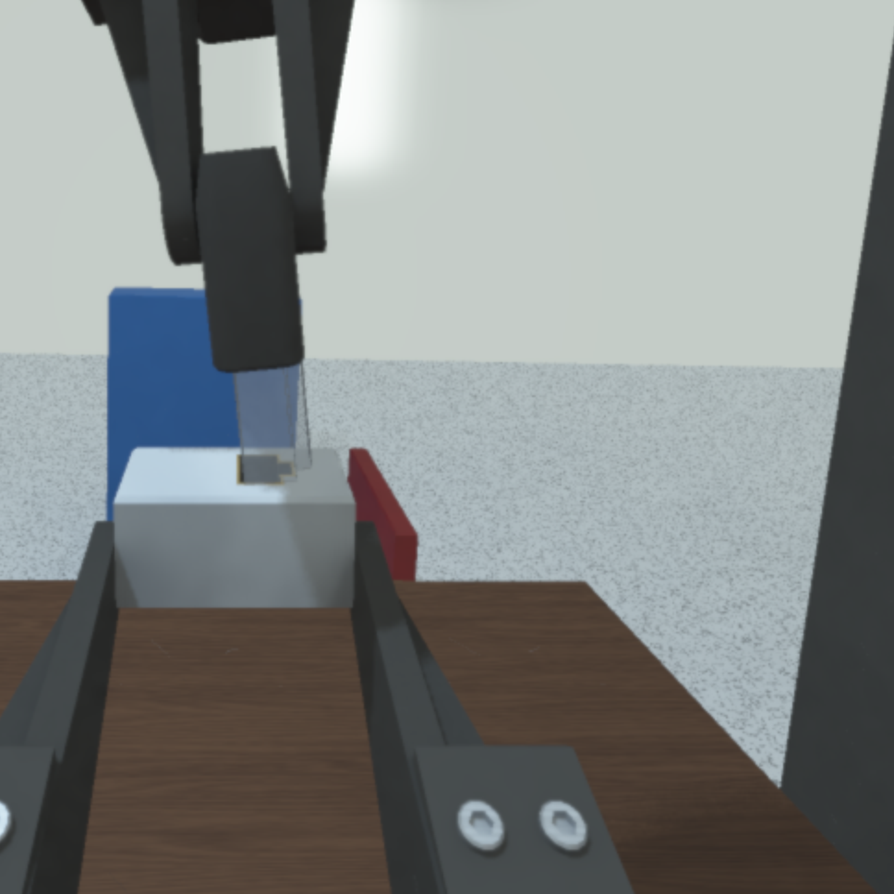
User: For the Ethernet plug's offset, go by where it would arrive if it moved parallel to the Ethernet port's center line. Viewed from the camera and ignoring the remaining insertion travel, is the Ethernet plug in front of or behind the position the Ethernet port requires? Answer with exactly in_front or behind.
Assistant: in_front
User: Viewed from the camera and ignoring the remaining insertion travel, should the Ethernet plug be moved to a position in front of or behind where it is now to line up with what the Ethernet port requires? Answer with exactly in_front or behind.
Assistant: behind
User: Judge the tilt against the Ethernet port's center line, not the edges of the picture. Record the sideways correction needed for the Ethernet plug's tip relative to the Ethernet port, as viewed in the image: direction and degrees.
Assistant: Left, 6°
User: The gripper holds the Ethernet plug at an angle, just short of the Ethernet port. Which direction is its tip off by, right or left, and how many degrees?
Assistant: Right, 6 degrees
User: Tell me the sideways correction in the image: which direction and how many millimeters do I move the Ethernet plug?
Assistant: Left, 1.5 mm
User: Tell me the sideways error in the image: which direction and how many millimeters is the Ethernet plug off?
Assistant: Right, 1.5 mm
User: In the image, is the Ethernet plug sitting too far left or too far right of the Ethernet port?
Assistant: Right
